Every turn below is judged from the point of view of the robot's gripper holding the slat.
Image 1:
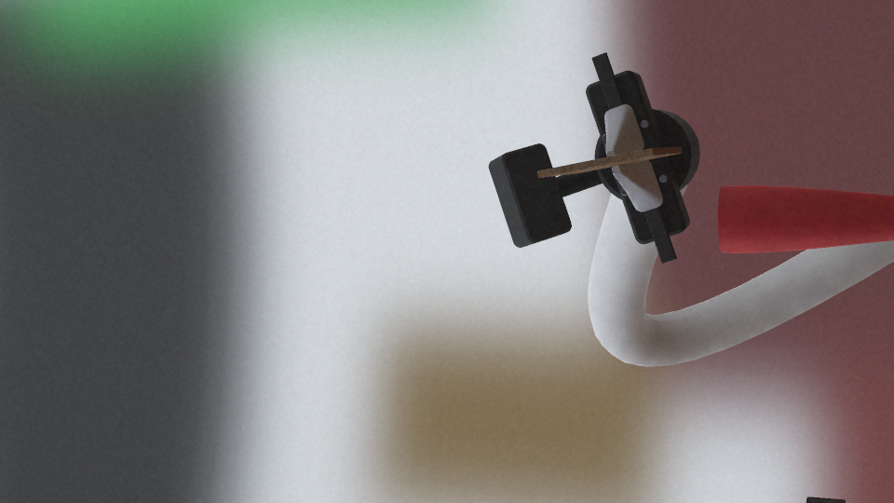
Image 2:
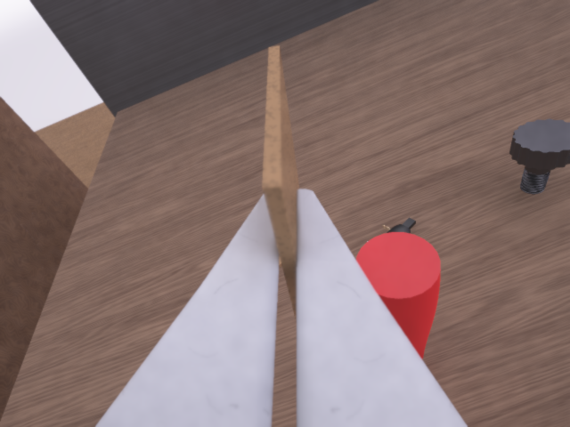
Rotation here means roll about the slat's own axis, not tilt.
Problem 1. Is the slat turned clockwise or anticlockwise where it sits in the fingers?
Anticlockwise
